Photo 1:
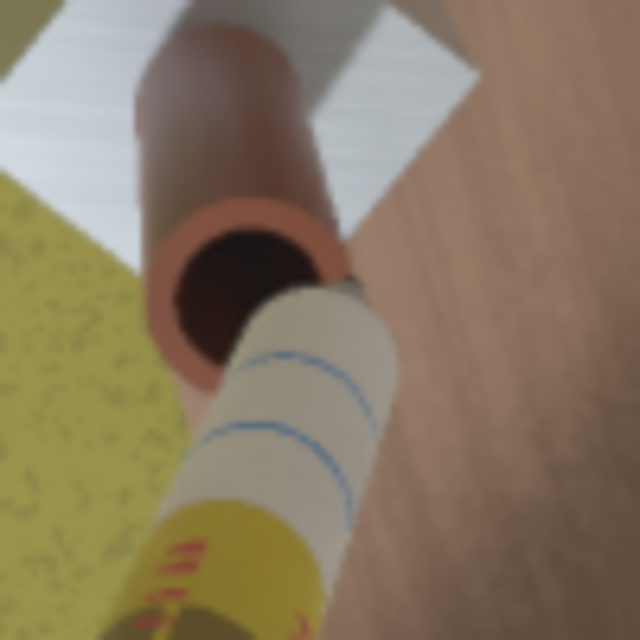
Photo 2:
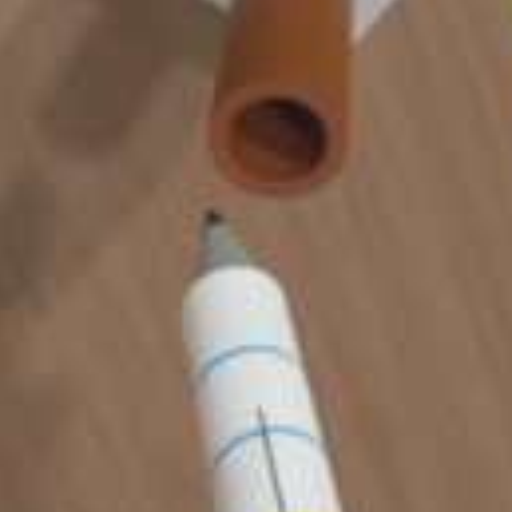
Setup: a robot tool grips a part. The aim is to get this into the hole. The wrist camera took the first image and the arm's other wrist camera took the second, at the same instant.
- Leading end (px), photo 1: (352, 282)
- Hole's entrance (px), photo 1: (250, 300)
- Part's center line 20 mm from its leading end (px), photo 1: (298, 414)
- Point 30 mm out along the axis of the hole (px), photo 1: (283, 513)
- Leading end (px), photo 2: (211, 213)
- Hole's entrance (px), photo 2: (277, 140)
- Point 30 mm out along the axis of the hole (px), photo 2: (253, 369)
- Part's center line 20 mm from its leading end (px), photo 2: (245, 365)
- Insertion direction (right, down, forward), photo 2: [0.00, -0.54, 0.84]
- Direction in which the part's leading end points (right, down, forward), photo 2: [-0.20, -0.52, 0.83]
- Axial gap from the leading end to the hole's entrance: 6.2 mm
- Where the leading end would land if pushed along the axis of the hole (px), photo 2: (218, 171)
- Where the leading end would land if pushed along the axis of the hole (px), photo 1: (342, 246)
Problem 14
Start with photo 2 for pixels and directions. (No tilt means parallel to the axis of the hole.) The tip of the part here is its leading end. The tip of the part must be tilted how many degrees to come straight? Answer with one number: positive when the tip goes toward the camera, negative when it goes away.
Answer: +2°
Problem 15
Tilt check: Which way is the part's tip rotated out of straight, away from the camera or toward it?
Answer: The tip is rotated 2° away from the camera.
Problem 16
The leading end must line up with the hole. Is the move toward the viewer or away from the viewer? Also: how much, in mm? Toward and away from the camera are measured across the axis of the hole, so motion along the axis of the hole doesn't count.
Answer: 3.8 mm toward
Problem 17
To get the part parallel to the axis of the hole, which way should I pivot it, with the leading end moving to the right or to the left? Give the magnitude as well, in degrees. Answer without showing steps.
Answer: 12° right
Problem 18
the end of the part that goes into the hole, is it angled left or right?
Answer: left
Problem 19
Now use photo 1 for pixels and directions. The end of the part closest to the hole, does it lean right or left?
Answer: It leans right.
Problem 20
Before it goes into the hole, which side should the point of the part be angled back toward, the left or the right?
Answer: It should be angled back toward the left.
